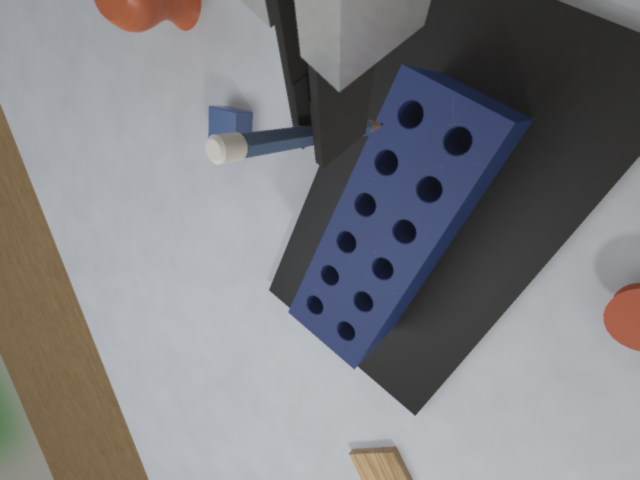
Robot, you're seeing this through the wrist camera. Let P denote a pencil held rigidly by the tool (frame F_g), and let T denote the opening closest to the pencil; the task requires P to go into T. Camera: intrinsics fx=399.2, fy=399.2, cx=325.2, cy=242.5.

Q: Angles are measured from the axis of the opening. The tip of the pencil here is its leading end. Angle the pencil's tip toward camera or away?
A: away

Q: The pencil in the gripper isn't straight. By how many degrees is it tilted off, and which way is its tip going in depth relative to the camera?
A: 1.6°, tip toward the camera

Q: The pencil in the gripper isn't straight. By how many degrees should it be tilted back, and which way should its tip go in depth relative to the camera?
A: 1.6°, tip away from the camera

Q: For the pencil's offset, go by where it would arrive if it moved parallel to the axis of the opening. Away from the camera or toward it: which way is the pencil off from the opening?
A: toward

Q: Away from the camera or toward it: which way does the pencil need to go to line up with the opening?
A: away

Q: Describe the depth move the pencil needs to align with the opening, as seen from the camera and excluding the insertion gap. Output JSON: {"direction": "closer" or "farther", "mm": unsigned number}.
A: {"direction": "farther", "mm": 4}

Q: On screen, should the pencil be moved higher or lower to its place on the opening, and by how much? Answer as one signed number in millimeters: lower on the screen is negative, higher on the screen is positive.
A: +4 mm

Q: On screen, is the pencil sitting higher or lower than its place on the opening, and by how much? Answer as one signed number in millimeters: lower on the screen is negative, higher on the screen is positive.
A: -4 mm

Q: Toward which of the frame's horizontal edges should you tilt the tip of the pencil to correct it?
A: Toward the bottom edge

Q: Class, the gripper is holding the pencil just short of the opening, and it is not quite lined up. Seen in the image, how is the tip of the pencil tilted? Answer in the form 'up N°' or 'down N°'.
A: up 2.0°
